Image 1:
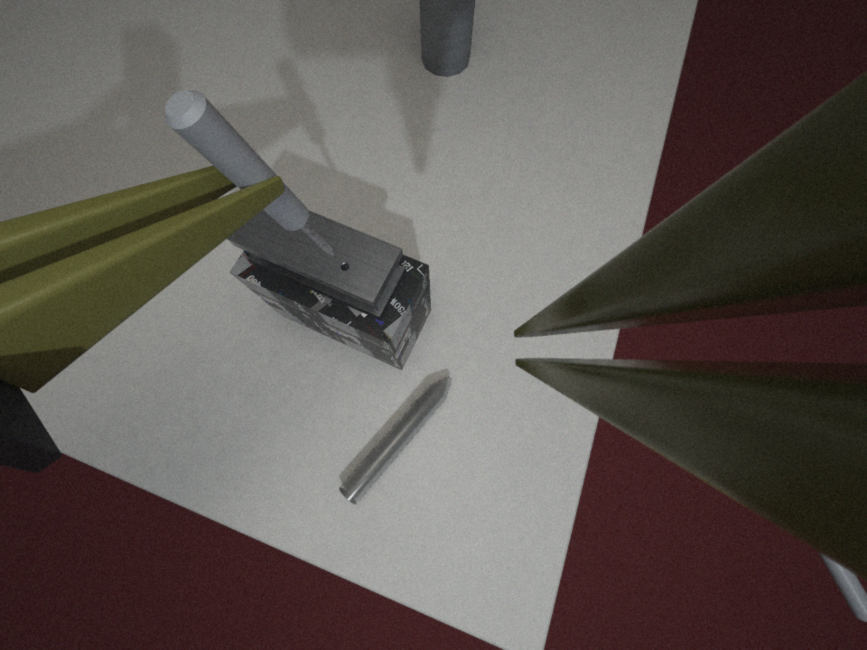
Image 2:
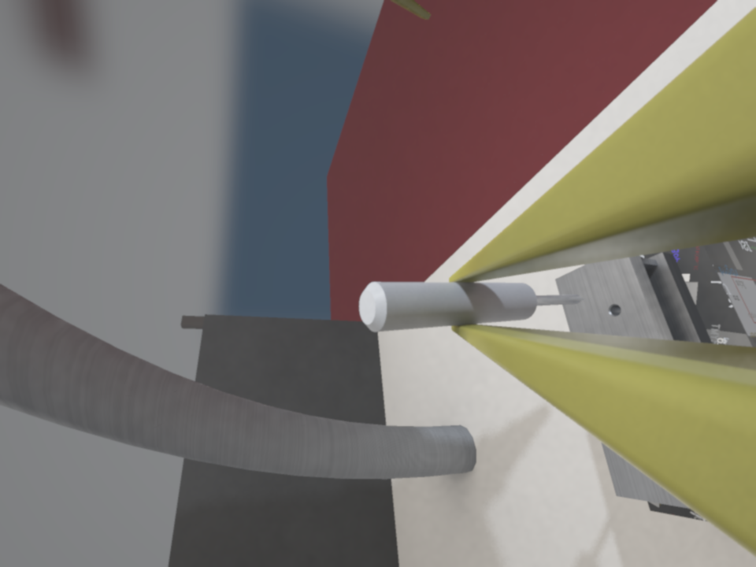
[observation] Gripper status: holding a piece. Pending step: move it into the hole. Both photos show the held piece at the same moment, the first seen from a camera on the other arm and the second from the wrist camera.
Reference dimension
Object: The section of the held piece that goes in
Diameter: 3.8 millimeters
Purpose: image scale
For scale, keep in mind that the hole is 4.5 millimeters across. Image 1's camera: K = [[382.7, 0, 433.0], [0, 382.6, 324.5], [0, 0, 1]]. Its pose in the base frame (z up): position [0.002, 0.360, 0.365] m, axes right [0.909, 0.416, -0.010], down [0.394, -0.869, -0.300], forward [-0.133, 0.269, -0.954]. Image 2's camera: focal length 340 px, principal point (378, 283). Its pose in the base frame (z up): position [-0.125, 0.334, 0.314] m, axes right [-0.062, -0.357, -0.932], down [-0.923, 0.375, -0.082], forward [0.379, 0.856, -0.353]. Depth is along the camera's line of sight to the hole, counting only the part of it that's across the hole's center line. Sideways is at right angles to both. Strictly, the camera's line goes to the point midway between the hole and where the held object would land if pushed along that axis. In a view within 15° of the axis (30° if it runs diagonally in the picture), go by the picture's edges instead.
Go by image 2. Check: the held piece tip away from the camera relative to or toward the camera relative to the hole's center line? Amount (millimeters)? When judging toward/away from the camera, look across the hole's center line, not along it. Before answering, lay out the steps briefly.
Image 2: leading end at (583, 298), hole at (614, 310)
Image 1: leading end at (333, 255), hole at (345, 266)
Let g be the gap along the axis, d the offset away from image 2's camera, and s the offset downward in image 2
s ≈ -3.5 mm
In image 2 it looks 10.3 mm out along the axis: 0.56 g + 0.83 d + 0.01 s = 10.3
In image 1 it looks -2.4 mm across the axis (right is positive): 0.97 d - 0.24 s = -2.4
Solving: g = 23.4 mm, d = -3.3 mm
Final answer: toward, 3.3 mm

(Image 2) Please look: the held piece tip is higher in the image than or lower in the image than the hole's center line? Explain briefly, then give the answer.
Leading end at (583, 298), hole at (614, 310)
Gap along the axis ≈ 23.2 mm
Pushed straight in, it lands at (623, 302)
Its miss has a component of 8.4 px up in the image
Scale that way ≈ 2.36 px/mm
Offset = 8.4 / 2.36 = 3.6 mm
Final answer: higher

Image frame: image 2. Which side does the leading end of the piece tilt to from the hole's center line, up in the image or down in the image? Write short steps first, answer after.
Leading end at (583, 298)
50 mm back along its center line: (495, 302)
If it were straight, that would be at (478, 289)
The difference has a component of 11.5 px down in the image
At about 3.01 px/mm, that's 11.5 / 3.01 = 3.8 mm
Its rear end leans asin(3.8 / 50) = 4° that way, so its leading end points up in the image
Final answer: up

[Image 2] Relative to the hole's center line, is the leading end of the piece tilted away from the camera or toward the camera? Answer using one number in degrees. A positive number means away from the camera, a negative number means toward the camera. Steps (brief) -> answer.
If it were straight, the piece would be seen about 38° from end-on
It's seen about 29° from end-on
Its rear end leans 38 - 29 = 9° toward the camera, so its leading end points away from the camera
Final answer: 9
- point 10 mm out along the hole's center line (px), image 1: (340, 258)
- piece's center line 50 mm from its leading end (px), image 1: (277, 200)
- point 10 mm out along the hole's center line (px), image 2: (598, 308)
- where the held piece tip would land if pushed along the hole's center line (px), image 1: (344, 274)
